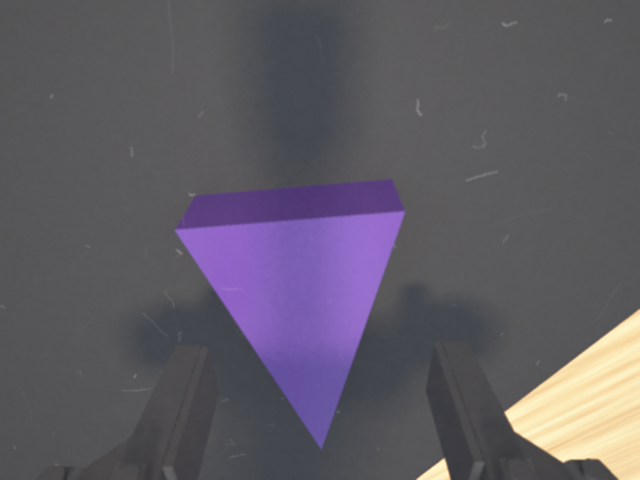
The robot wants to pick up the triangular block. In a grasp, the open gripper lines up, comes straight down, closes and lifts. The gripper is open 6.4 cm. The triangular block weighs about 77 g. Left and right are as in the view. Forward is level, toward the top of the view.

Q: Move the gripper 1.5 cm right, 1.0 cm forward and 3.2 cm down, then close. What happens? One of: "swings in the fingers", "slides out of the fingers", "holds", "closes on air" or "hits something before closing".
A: hits something before closing

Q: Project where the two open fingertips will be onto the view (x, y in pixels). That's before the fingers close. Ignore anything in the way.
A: [272, 279] and [453, 276]

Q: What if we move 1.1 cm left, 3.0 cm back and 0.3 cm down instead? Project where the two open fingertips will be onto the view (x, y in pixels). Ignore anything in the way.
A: [195, 426] and [383, 423]

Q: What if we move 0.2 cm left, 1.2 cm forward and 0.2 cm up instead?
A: [201, 344] and [429, 341]

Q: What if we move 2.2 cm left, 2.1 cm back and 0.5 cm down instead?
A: [160, 401] and [351, 399]
